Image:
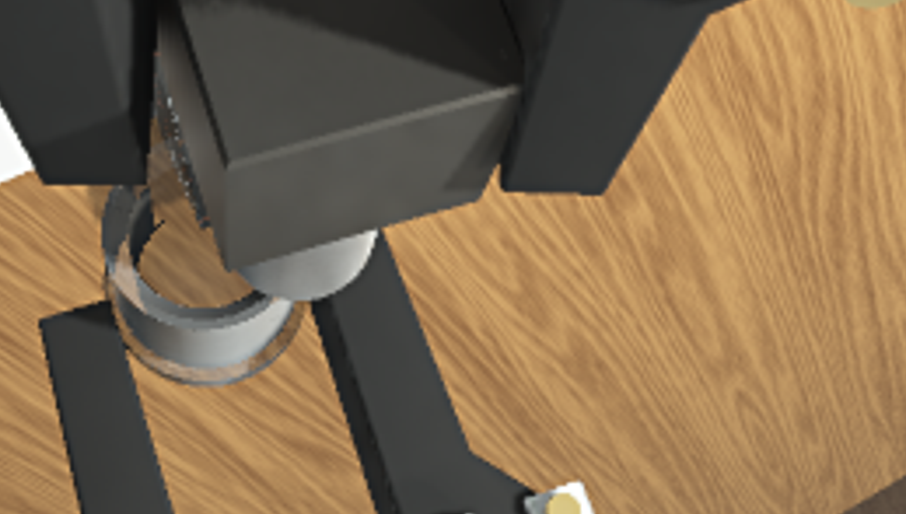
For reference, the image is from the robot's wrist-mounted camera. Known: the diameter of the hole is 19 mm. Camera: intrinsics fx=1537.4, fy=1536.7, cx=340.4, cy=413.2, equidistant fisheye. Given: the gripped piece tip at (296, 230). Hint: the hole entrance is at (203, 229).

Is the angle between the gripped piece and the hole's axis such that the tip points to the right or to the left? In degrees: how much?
0.0°
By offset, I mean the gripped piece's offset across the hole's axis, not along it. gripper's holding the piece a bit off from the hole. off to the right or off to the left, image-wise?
to the right
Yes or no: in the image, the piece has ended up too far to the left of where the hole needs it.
No
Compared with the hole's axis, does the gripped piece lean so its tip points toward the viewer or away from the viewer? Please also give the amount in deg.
0.0°
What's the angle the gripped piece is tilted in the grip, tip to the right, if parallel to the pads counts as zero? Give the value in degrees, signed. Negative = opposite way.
-3.1
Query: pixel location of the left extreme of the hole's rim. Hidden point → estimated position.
(126, 226)
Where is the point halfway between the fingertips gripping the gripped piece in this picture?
(325, 85)
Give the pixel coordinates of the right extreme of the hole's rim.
(281, 233)
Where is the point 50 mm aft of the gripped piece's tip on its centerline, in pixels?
(321, 70)
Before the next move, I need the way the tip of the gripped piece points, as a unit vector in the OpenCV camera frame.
[-0.07, 0.18, 0.98]
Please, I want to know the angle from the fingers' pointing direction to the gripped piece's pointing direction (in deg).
6.1°
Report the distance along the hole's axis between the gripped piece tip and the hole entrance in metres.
0.0015 m
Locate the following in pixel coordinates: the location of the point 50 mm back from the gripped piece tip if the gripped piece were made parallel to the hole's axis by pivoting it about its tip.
(321, 70)
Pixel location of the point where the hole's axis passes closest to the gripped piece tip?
(203, 225)
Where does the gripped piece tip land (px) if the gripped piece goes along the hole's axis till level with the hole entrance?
(296, 233)
